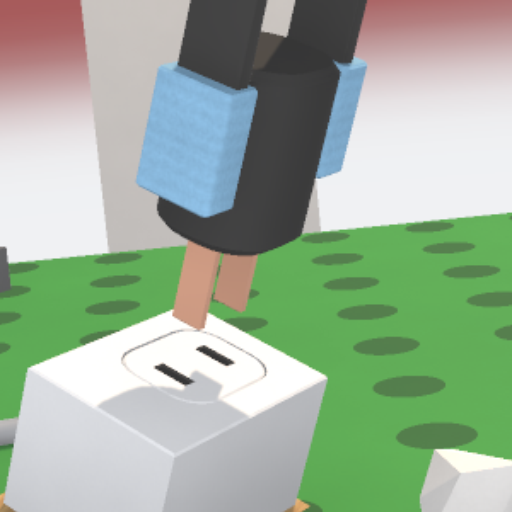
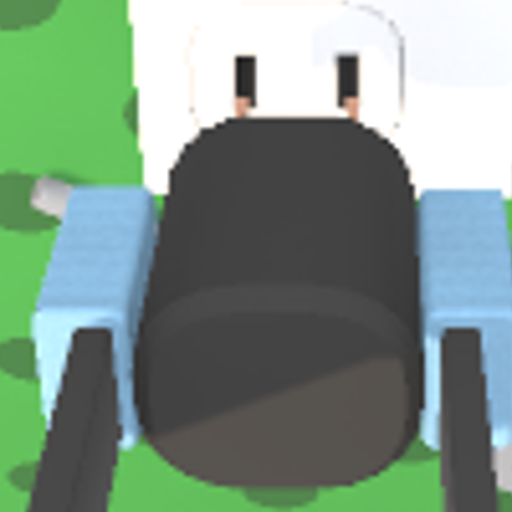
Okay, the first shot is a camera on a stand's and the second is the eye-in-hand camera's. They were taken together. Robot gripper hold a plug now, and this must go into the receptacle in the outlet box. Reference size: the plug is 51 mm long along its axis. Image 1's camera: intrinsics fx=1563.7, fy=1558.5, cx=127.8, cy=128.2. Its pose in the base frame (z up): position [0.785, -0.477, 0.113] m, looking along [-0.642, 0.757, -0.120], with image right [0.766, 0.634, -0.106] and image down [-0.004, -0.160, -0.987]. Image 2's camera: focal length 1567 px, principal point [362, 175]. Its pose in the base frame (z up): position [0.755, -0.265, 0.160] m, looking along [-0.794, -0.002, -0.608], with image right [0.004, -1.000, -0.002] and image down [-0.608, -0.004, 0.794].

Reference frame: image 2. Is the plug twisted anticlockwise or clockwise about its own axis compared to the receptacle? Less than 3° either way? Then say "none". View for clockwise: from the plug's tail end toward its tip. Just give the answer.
none
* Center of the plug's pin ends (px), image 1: [208, 314]
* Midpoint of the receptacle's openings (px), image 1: [194, 364]
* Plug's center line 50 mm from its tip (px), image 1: [266, 58]
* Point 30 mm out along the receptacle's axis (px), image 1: [227, 219]
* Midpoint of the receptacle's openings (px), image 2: [296, 82]
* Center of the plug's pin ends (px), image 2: [298, 120]
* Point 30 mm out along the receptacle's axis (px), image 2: [286, 214]
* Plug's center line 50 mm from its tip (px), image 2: [278, 395]
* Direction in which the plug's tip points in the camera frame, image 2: [0.00, -0.52, 0.85]
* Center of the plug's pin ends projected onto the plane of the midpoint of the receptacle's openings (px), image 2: [301, 75]
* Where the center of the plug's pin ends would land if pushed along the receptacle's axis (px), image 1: [196, 367]
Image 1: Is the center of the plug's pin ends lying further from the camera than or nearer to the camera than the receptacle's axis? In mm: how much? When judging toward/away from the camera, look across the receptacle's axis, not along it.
Nearer, 1.0 mm
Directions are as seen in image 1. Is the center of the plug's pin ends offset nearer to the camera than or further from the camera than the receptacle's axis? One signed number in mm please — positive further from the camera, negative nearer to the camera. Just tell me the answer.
-1.0
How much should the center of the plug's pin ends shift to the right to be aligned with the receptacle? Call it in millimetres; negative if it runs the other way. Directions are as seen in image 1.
-0.5
